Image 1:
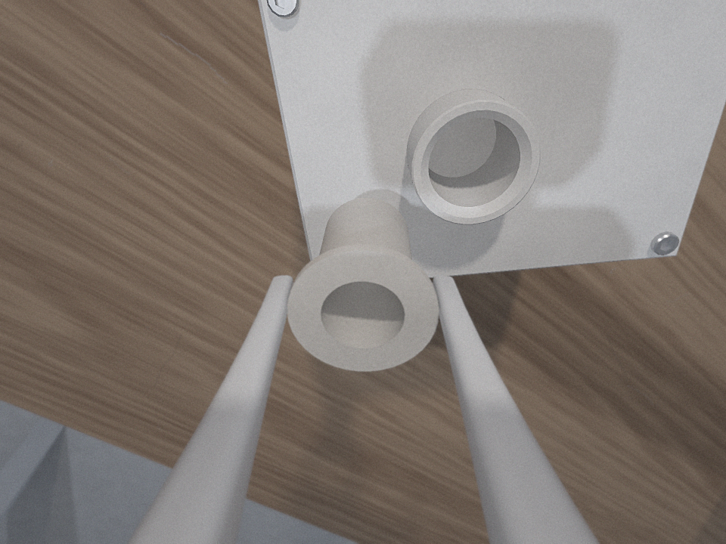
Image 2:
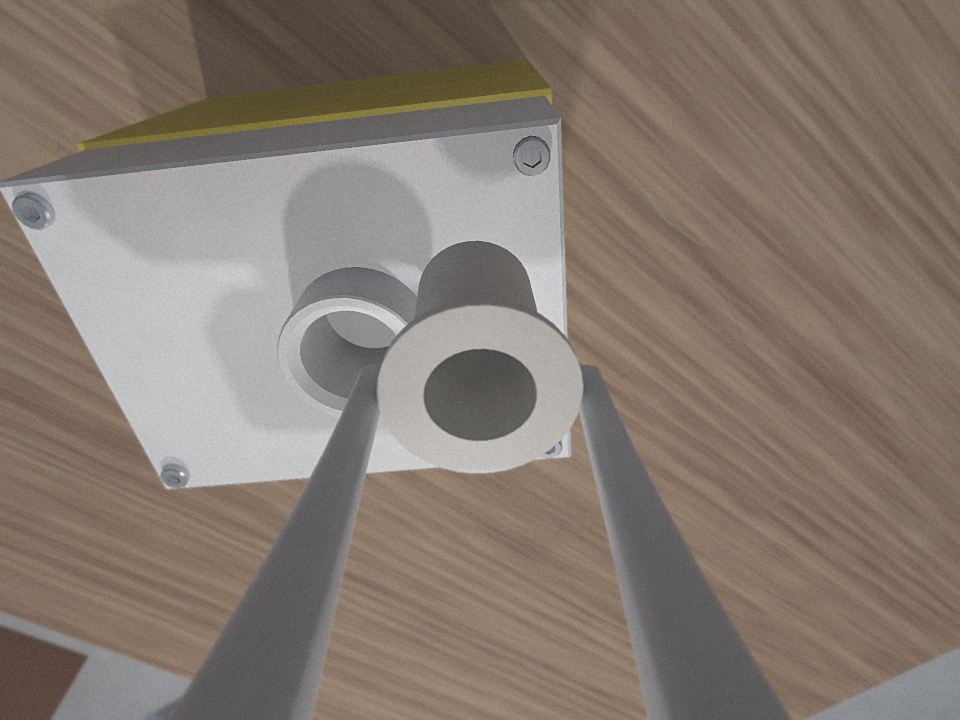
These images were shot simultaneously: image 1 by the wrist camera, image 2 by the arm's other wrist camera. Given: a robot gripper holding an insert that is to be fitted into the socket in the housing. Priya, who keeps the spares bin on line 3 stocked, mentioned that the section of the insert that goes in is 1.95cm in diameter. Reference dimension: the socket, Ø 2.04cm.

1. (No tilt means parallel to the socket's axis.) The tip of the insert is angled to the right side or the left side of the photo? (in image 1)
It is angled to the right side.
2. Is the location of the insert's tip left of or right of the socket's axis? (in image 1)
Left
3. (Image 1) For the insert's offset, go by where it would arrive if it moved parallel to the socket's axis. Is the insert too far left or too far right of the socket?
left
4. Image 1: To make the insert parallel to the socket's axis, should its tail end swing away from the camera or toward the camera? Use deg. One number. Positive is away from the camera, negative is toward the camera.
1
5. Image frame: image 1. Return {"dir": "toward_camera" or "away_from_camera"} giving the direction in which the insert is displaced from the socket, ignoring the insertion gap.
{"dir": "away_from_camera"}
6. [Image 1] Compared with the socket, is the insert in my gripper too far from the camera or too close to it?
It's too far from the camera.
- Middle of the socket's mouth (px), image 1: [475, 167]
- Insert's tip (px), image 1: [366, 236]
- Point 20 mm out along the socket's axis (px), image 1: [500, 203]
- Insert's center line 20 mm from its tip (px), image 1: [364, 284]
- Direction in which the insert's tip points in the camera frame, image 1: [0.03, -0.53, 0.85]
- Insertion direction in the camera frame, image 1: [0.00, -0.53, 0.85]
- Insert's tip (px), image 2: [474, 294]
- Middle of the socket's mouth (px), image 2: [350, 362]
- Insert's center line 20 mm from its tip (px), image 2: [478, 355]
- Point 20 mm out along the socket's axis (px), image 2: [327, 428]
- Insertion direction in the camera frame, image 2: [0.00, -0.53, 0.85]
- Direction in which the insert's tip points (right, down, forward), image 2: [-0.03, -0.53, 0.84]
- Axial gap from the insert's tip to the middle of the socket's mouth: 3 mm
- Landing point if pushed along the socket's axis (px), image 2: [474, 287]
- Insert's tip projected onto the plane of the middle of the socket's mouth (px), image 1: [366, 231]
